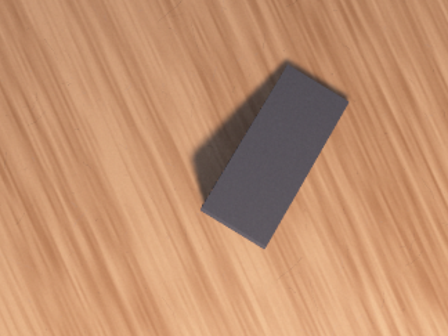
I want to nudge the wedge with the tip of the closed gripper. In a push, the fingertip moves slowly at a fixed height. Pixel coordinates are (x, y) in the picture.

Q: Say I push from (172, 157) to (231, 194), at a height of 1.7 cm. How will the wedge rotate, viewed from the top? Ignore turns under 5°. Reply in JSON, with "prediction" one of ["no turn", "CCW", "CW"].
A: {"prediction": "CCW"}
